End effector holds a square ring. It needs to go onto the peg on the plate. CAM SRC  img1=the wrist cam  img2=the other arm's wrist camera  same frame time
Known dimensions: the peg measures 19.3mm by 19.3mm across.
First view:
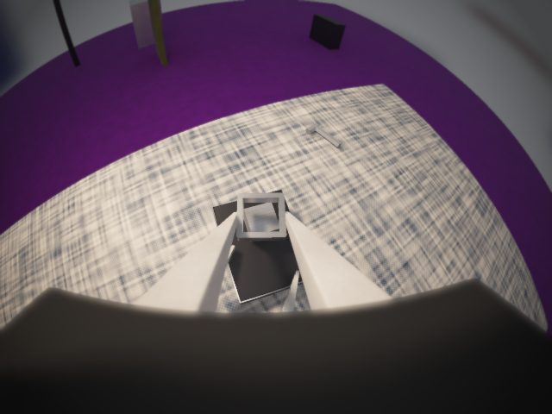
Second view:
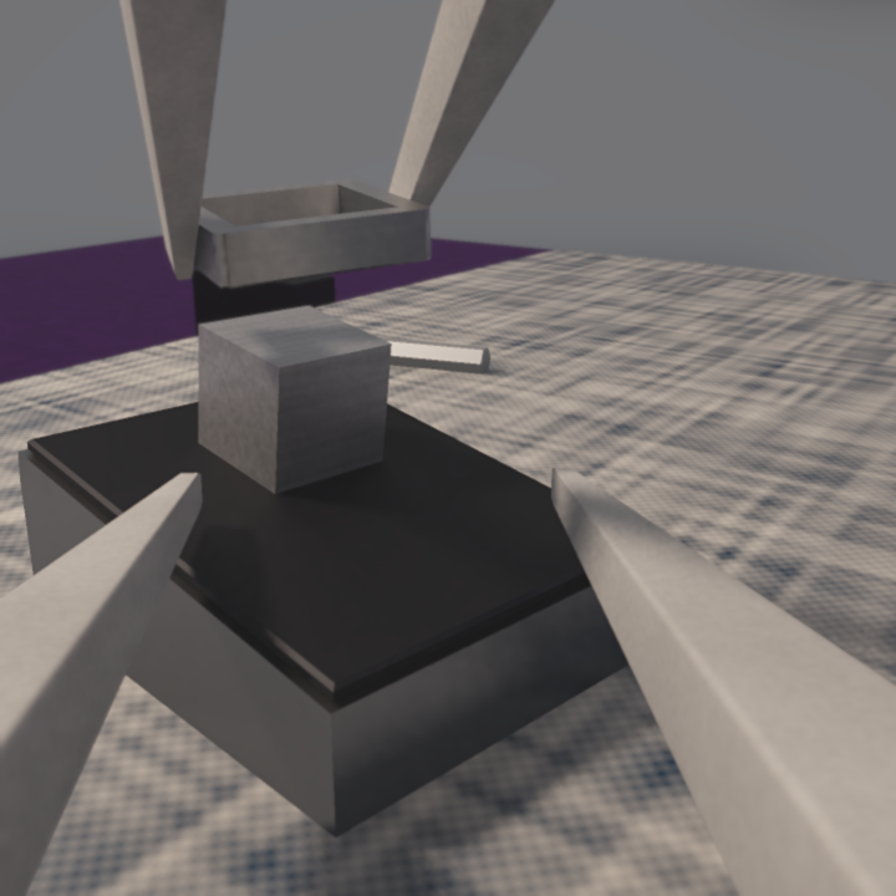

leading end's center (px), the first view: [261, 218]
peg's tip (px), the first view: [262, 218]
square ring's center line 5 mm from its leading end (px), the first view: [261, 215]
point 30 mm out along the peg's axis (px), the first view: [267, 201]
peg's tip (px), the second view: [295, 334]
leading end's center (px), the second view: [295, 252]
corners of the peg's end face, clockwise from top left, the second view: [198, 324], [309, 305], [391, 343], [279, 367]
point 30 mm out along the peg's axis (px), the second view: [304, 114]
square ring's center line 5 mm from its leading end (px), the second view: [292, 214]
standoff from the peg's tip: 12.9 mm
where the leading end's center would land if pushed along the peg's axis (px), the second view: [291, 345]
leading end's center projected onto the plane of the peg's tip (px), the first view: [259, 224]
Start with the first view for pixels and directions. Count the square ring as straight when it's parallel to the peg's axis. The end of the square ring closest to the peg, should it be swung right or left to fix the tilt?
It should be swung left.
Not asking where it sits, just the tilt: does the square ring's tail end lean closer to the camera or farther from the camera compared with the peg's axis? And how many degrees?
3° farther
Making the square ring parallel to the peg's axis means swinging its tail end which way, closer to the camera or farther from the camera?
closer
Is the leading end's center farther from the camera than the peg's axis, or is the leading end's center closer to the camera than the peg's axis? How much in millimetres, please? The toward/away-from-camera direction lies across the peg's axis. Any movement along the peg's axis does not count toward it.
4.6 mm closer
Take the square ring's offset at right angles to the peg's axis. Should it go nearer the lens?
No
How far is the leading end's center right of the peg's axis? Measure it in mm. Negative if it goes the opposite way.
-0.6
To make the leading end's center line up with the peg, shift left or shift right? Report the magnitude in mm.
0.6 mm right
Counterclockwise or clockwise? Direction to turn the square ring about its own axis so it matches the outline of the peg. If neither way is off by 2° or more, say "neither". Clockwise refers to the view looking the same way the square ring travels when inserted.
counterclockwise
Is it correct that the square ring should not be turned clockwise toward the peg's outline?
Yes
